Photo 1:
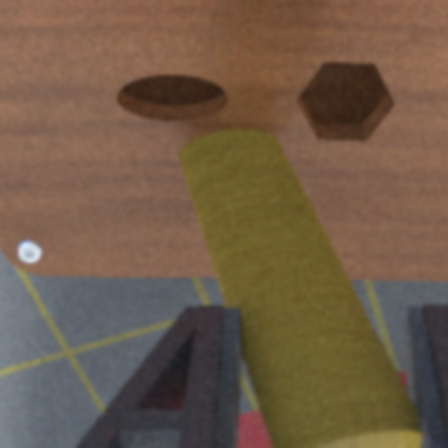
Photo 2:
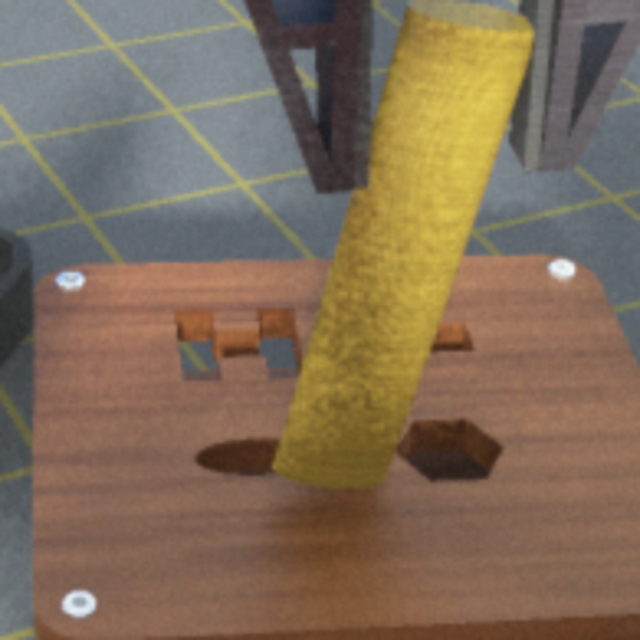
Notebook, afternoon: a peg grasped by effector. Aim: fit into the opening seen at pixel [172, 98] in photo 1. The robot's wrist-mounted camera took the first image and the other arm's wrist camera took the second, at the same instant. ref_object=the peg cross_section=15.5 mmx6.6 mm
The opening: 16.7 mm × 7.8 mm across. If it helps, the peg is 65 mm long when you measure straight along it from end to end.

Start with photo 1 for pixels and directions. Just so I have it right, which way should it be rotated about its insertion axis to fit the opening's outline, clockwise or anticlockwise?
Clockwise
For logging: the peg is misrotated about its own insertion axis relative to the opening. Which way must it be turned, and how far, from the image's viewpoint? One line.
clockwise 4 degrees
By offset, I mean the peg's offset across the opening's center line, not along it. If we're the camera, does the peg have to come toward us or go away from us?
toward us
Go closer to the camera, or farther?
Closer.
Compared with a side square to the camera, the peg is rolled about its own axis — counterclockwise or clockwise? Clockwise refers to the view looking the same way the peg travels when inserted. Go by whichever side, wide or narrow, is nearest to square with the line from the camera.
clockwise
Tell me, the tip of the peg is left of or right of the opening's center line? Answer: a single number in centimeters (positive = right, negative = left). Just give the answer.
0.89
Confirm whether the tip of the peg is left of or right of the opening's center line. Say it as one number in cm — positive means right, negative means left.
0.89
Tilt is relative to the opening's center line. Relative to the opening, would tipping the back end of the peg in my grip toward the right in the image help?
No
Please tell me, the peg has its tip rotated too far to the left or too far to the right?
Too far to the left.
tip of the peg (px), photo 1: (229, 149)
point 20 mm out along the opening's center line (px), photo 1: (164, 161)
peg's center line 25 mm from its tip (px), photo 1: (266, 238)
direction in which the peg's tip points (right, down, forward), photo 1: [-0.25, -0.61, 0.76]
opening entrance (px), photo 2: (257, 456)
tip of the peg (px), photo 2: (330, 472)
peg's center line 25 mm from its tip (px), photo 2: (380, 314)
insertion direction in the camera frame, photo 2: [-0.06, 0.80, 0.60]
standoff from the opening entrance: 0.28 cm
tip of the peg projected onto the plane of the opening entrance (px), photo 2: (328, 488)
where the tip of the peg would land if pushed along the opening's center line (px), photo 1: (229, 141)
